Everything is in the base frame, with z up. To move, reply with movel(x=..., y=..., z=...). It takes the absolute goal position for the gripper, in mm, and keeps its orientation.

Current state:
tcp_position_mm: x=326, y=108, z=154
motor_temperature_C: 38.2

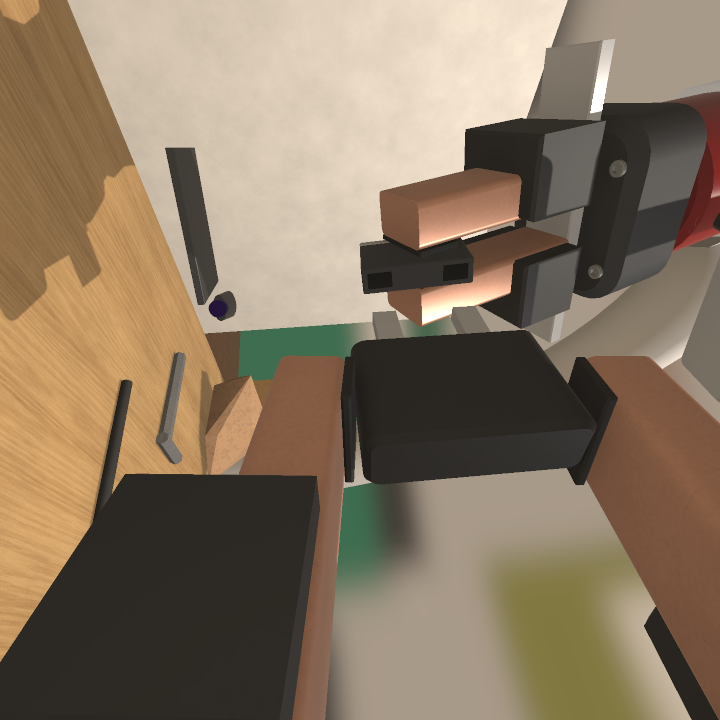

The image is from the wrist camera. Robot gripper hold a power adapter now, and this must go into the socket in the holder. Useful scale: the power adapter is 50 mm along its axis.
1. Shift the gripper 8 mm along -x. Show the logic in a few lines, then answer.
Now at x=326, y=108, z=154
Move by x=-8, y=0, z=0
x: 326 - 8 = 318
y: 108 + 0 = 108
z: 154 + 0 = 154
Answer: movel(x=318, y=108, z=154)
